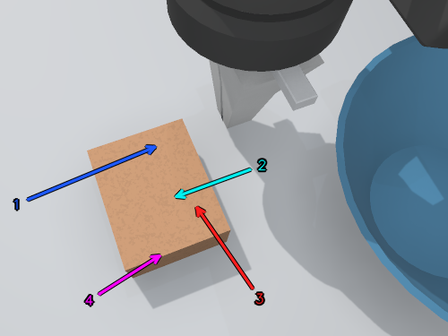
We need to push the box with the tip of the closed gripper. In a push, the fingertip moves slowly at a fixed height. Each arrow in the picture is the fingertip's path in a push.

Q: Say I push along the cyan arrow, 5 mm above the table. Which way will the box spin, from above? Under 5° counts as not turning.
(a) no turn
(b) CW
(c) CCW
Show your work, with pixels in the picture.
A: The push goes from (250, 169) to (176, 196).
In the picture, it goes mostly left.
The center of mass is at (157, 196). Projected to the push's height, it's at (159, 202).
The push's line passes through the center of mass.
Pushing left, through the center of mass, slides it with almost no turn.
Answer: a
